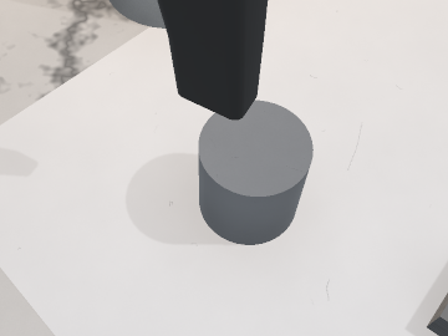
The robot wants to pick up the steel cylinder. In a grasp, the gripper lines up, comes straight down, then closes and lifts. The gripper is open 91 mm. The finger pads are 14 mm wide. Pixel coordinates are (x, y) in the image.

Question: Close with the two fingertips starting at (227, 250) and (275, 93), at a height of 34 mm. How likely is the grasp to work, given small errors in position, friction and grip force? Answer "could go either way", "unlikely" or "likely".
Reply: likely
